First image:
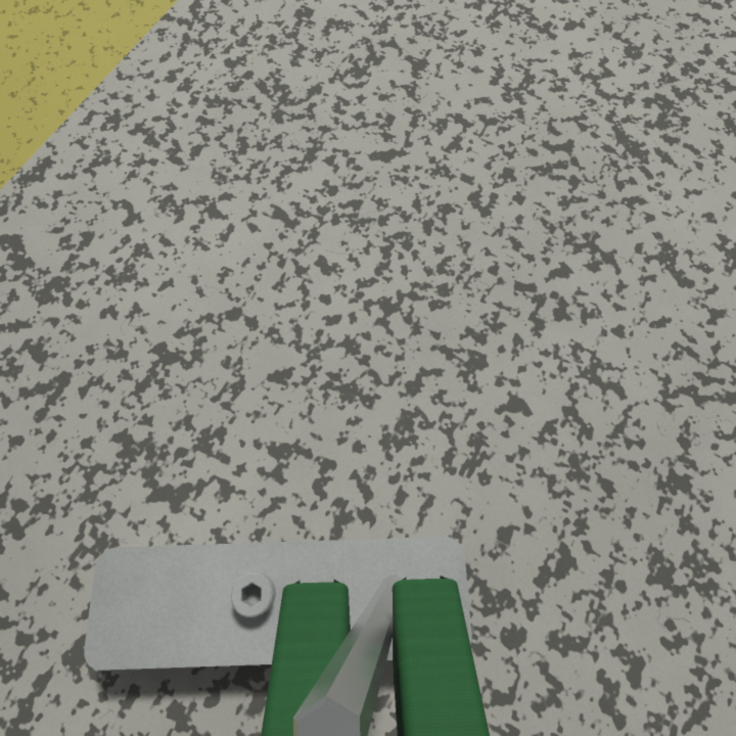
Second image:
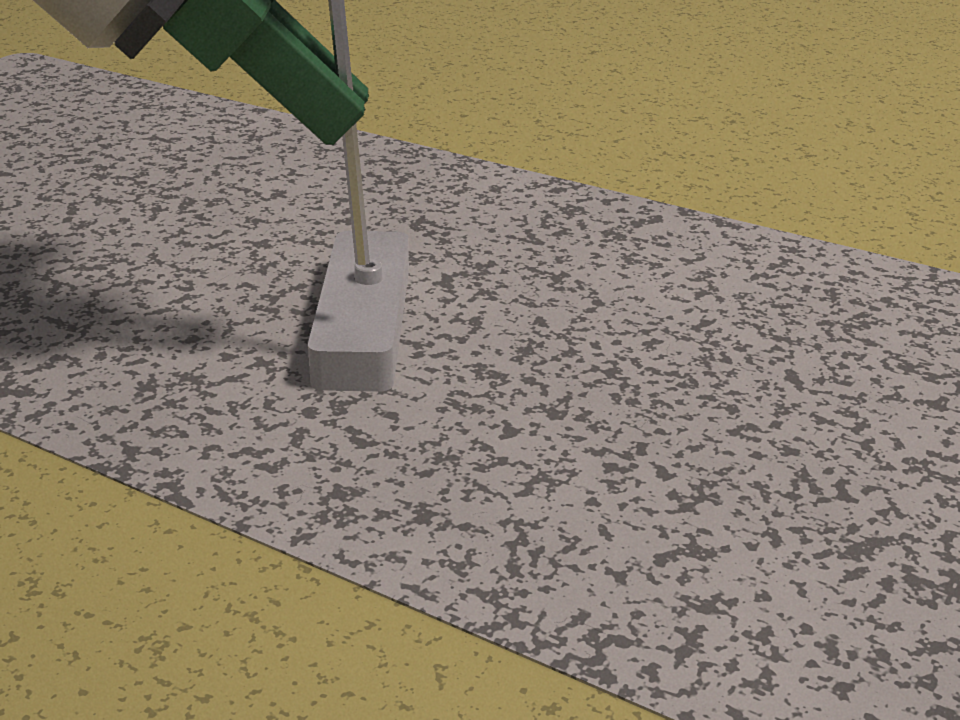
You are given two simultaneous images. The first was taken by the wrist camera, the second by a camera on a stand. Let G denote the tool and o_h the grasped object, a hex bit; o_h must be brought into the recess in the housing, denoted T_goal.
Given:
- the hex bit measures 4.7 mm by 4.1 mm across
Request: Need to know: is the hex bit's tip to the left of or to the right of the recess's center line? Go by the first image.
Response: right
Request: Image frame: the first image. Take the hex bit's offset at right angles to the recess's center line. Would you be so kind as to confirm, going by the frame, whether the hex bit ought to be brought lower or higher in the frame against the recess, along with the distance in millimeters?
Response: Lower, 2.6 mm
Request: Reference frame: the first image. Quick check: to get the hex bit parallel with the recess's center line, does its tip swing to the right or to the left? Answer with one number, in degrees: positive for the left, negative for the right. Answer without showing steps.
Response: 5
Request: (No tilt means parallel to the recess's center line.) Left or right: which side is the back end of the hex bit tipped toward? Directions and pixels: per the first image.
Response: Left
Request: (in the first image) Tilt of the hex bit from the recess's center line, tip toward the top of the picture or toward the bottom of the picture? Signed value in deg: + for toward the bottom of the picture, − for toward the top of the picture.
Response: -4
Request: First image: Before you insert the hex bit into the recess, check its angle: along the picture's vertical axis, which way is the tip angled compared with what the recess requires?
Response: Up
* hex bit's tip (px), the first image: [393, 585]
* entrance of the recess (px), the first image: [251, 594]
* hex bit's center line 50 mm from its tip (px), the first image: [373, 632]
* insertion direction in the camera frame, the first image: [0.00, 0.34, 0.94]
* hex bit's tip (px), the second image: [362, 263]
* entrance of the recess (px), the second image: [368, 264]
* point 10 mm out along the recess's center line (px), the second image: [367, 238]
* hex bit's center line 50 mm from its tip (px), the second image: [347, 109]
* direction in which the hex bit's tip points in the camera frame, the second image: [0.06, 0.91, 0.42]
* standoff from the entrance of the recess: 16.4 mm
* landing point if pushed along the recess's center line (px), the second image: [364, 308]
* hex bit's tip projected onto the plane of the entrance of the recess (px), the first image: [391, 583]
